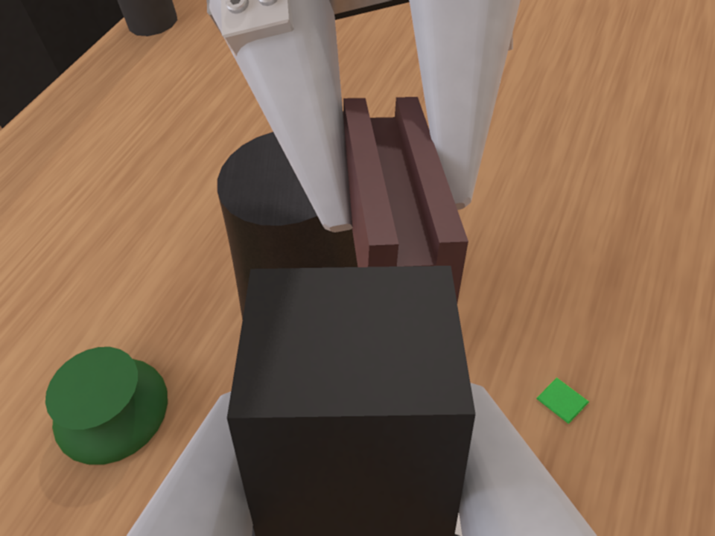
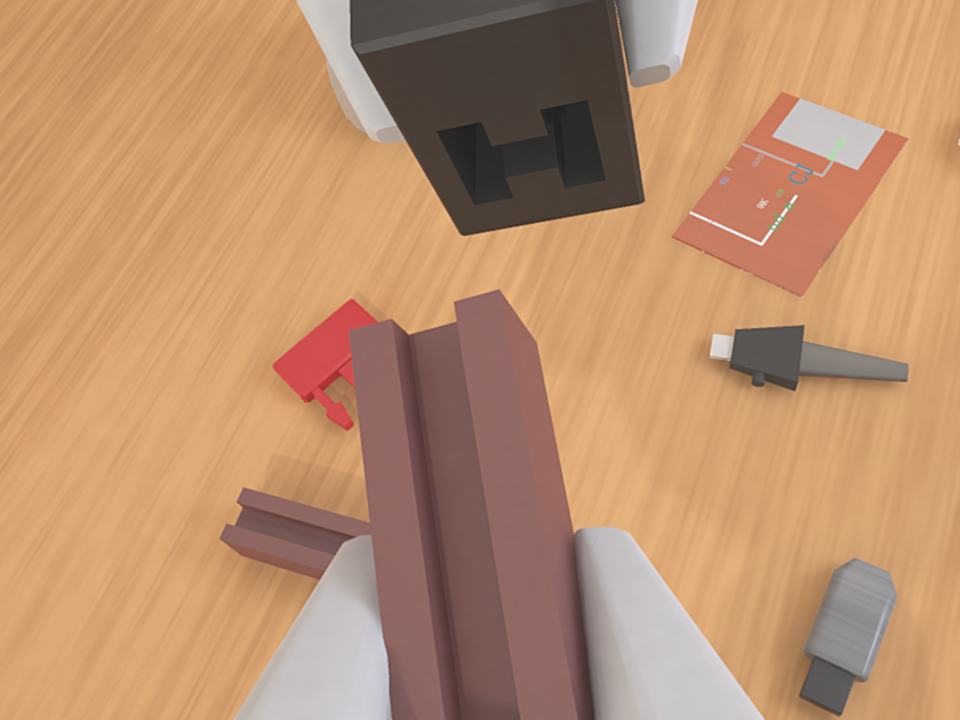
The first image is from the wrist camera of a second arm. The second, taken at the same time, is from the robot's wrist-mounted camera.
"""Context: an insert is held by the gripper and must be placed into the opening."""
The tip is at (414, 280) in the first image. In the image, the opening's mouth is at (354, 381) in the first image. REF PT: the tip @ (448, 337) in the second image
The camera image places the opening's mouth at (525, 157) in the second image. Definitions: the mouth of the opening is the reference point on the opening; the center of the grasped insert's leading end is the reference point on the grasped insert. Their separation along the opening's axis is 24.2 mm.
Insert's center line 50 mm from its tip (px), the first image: (382, 147)
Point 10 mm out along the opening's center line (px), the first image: (354, 337)
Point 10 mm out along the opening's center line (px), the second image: (532, 223)
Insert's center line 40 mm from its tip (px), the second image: (499, 667)
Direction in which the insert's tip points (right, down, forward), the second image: [-0.15, -0.92, 0.36]
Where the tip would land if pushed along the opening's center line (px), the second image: (438, 171)
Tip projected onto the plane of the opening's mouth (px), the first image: (425, 377)

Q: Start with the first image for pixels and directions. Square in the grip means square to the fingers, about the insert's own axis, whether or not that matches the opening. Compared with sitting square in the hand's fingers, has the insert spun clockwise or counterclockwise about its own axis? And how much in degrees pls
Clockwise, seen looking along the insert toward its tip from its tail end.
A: Counterclockwise, 16°

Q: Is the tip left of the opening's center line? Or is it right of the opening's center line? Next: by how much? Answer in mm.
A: Right, 12.0 mm

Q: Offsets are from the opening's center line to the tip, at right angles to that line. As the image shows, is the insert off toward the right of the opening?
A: Yes

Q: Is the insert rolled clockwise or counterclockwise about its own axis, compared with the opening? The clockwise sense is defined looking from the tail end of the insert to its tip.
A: Counterclockwise

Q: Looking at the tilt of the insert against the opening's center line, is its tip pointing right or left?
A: Right

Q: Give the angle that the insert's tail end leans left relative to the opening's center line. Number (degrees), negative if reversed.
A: 5

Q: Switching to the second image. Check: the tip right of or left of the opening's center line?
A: Left

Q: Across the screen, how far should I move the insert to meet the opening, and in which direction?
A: 11.9 mm to the right
